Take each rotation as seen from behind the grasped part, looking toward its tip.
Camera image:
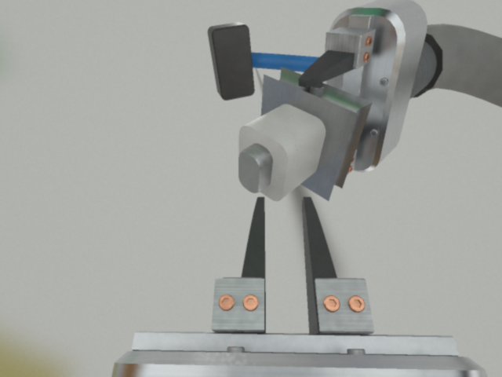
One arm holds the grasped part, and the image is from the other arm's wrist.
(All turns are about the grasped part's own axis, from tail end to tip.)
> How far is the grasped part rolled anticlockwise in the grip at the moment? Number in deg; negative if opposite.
9.4

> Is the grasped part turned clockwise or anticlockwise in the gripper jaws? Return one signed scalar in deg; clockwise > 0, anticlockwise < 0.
-9.4
